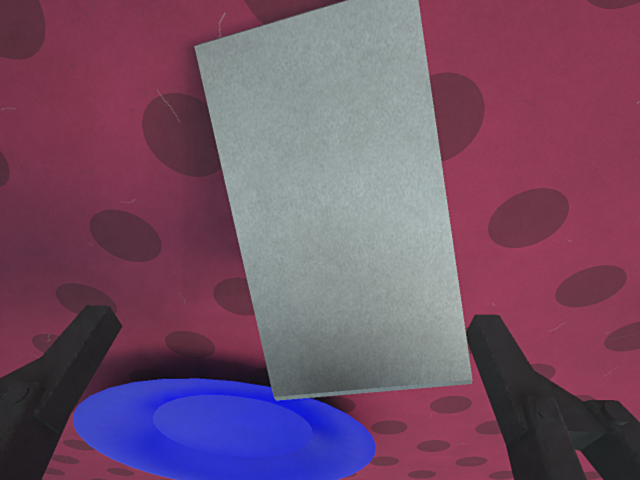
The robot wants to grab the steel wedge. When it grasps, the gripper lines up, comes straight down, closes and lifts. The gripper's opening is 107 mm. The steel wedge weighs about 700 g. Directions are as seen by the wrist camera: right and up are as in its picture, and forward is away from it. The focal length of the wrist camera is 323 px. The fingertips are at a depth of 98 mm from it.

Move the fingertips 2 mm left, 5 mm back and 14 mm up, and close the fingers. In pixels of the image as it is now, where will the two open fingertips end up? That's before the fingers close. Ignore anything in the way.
[100, 273] and [471, 281]

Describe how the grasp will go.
It's held firmly, and lifts cleanly.
